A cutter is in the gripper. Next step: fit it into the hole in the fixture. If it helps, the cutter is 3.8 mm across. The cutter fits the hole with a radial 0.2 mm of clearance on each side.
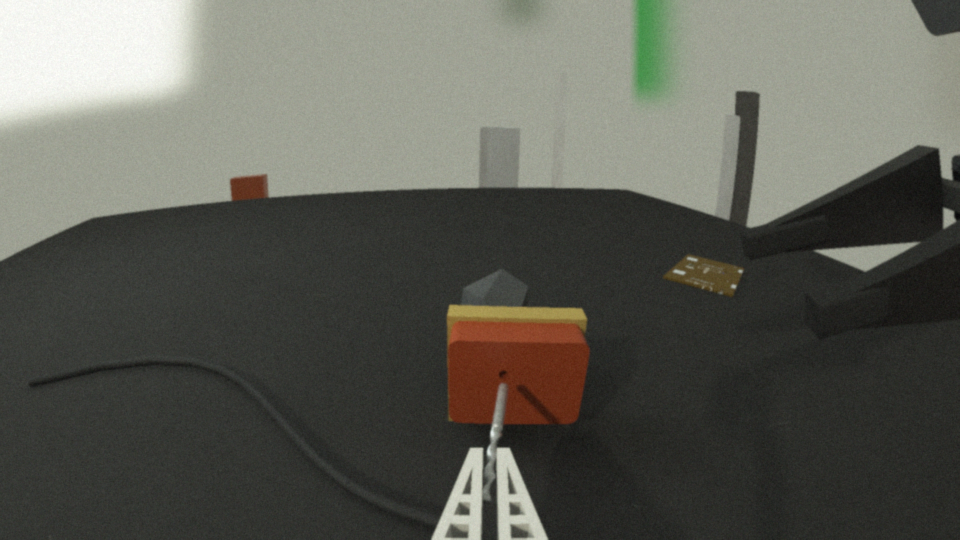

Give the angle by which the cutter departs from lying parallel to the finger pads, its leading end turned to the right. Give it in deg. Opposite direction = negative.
+7
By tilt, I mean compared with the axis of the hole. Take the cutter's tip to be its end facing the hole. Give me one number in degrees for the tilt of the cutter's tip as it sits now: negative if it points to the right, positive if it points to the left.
-7°
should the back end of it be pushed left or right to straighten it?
right
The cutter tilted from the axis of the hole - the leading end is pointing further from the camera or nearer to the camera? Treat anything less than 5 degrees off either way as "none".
none
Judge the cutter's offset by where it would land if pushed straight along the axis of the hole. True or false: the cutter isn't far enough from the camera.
True
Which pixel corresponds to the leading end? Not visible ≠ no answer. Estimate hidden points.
[503, 386]
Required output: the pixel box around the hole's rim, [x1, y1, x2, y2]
[498, 370, 508, 378]
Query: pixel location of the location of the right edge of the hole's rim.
[508, 374]
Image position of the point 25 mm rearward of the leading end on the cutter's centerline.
[497, 428]
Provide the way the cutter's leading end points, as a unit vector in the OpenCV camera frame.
[0.14, -0.31, 0.94]
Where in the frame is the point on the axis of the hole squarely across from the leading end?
[504, 388]
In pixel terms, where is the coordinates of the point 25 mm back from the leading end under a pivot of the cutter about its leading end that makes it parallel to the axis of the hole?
[506, 429]
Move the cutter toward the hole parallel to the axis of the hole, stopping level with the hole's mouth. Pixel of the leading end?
[503, 372]
